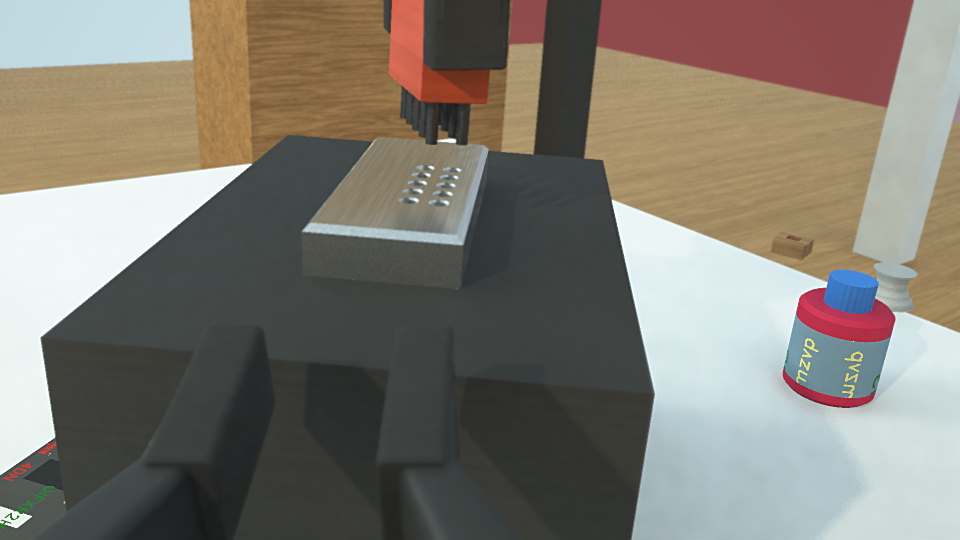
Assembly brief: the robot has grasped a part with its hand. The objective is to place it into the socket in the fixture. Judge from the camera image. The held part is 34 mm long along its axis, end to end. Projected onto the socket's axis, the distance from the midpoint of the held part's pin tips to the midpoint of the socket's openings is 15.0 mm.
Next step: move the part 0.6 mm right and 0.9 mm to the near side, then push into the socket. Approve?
Not yet. Turn the part 21° clockwise, as seen from its top. Then make that move, and guide it straight in.
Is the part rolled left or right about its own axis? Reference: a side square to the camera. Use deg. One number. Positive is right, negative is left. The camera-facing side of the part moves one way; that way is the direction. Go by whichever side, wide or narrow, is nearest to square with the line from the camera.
+14
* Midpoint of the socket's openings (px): (431, 184)
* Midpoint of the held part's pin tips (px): (431, 130)
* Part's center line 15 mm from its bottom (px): (435, 74)
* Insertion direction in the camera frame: [-0.06, 0.92, 0.38]
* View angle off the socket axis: 73°
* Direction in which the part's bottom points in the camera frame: [-0.08, 0.93, 0.35]
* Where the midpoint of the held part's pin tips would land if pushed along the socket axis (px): (429, 183)
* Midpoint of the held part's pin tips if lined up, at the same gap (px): (433, 131)
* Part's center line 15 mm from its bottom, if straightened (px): (434, 74)
